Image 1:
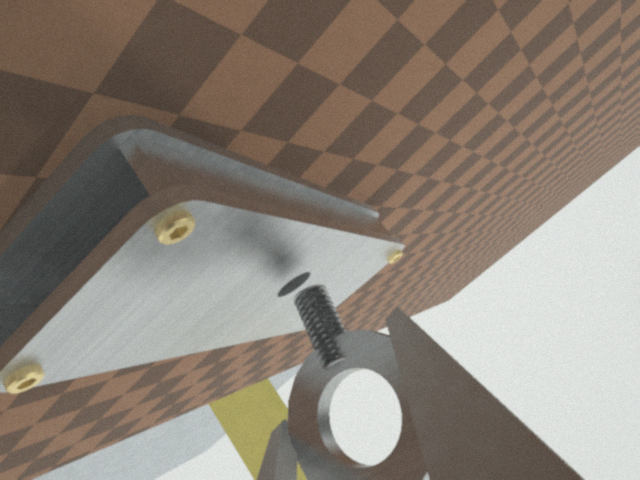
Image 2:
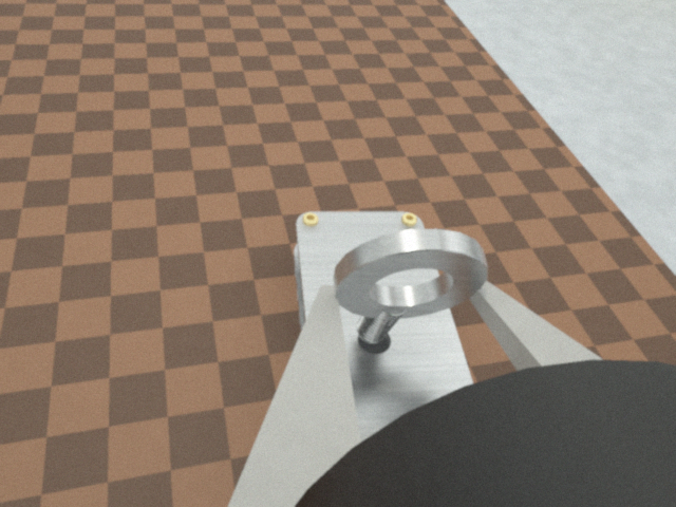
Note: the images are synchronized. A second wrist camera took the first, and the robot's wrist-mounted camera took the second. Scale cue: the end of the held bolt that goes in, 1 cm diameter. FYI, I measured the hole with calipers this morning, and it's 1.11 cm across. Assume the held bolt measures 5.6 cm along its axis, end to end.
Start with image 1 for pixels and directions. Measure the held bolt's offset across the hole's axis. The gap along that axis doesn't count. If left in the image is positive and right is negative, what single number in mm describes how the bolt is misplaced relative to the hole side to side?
-2.0 mm
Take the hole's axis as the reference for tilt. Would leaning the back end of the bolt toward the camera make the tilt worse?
Yes
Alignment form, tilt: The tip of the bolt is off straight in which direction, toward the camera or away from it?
The tip is off straight by 10° away from the camera.
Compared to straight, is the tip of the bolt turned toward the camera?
No
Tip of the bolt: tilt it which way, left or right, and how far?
11° to the left
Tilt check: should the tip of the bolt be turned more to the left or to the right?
left
